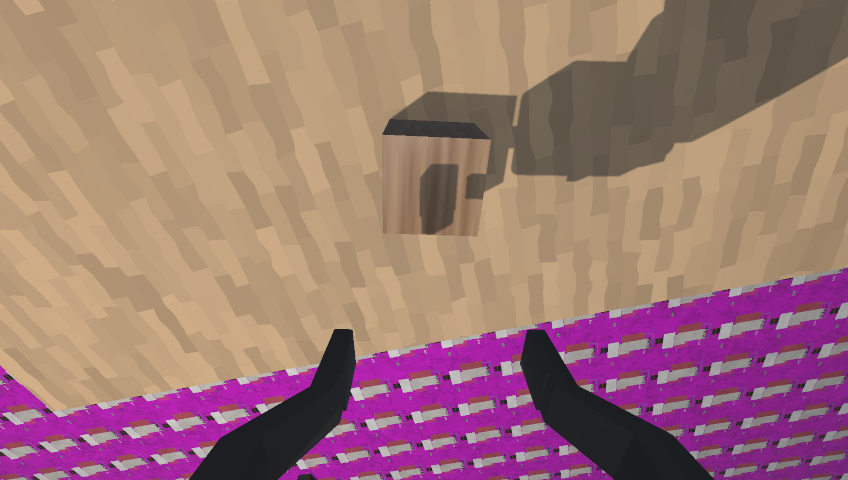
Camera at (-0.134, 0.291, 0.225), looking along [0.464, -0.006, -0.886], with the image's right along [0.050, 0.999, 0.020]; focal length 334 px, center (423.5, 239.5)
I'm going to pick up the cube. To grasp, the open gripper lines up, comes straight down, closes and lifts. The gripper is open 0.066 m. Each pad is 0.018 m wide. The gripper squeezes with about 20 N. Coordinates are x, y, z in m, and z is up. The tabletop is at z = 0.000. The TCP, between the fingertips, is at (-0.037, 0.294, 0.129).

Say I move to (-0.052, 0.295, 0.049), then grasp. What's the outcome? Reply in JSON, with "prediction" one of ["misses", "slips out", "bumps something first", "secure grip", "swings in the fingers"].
{"prediction": "secure grip"}

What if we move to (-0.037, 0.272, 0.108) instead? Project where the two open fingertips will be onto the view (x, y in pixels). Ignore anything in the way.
(312, 313) and (460, 314)

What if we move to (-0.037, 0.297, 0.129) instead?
(362, 346) and (530, 346)

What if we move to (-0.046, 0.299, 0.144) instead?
(357, 358) and (552, 358)

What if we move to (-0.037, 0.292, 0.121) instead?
(353, 332) and (514, 333)
